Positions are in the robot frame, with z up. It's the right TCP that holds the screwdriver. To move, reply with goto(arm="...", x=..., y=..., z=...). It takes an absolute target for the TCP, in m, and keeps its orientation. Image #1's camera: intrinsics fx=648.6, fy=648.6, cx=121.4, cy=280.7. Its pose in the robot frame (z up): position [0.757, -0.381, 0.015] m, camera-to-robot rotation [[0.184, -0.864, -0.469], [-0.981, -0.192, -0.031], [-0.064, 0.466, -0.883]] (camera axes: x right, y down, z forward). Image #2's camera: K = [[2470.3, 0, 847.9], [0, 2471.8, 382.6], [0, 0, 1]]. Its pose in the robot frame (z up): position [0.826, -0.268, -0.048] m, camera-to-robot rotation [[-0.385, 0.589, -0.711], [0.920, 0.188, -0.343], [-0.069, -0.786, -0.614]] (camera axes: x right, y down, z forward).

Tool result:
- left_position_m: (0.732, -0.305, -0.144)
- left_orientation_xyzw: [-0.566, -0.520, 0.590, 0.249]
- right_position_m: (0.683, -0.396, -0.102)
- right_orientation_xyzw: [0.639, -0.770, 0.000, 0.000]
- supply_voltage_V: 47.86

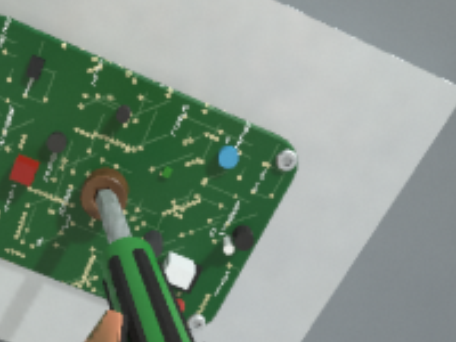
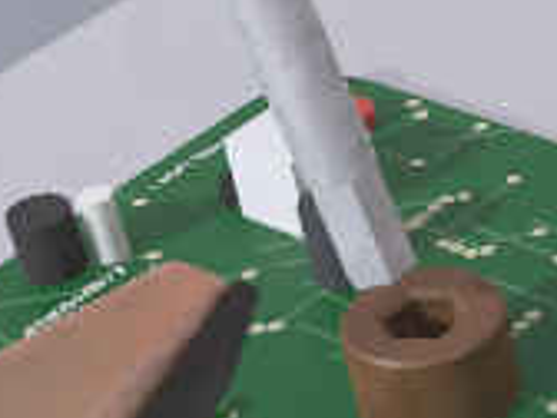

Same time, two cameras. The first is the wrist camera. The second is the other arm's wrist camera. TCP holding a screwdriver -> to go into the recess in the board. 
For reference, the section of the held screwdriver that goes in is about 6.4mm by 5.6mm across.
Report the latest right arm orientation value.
[0.639, -0.770, 0.000, 0.000]
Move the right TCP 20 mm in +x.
goto(arm="right", x=0.703, y=-0.396, z=-0.102)
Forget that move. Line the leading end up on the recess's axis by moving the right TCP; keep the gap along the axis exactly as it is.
goto(arm="right", x=0.680, y=-0.395, z=-0.102)
